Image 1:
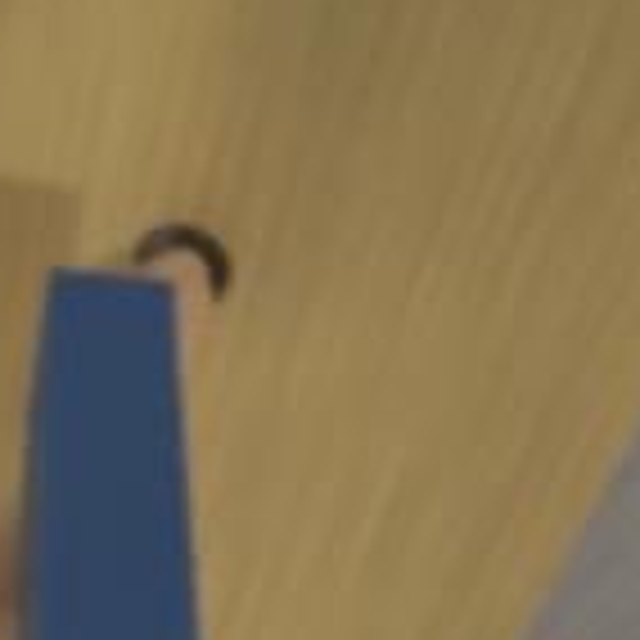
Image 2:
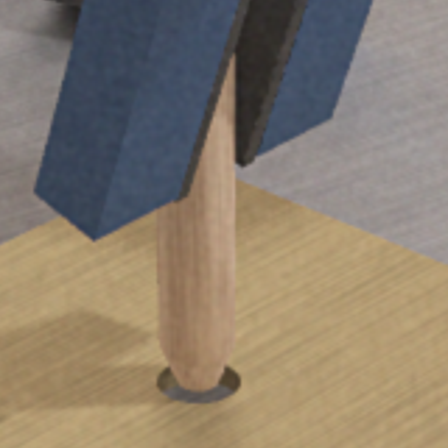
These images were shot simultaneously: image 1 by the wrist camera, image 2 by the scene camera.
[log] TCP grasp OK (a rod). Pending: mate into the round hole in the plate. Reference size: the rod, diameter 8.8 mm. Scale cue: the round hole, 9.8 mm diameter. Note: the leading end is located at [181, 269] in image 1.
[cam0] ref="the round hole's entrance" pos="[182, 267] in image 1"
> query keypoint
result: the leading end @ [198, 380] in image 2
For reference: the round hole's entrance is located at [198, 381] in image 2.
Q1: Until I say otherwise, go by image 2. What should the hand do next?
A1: It's lined up and straight, so guide it straight in.
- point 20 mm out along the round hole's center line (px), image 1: [119, 394]
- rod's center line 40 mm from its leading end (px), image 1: [41, 558]
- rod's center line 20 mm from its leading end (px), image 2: [195, 229]
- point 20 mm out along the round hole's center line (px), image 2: [197, 229]
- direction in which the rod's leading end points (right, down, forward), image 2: [0.06, 0.88, 0.48]
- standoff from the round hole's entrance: 0.2 mm
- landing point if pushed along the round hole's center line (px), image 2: [198, 381]
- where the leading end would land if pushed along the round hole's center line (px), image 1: [182, 268]
